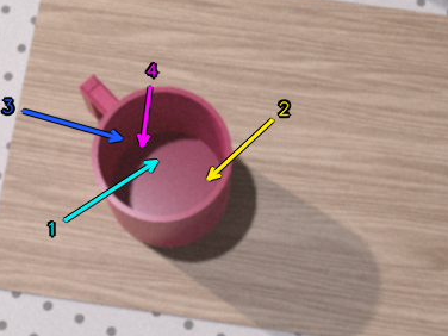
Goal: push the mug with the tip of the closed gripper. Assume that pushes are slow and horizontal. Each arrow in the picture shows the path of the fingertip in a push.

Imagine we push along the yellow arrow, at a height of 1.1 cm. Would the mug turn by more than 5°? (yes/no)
yes
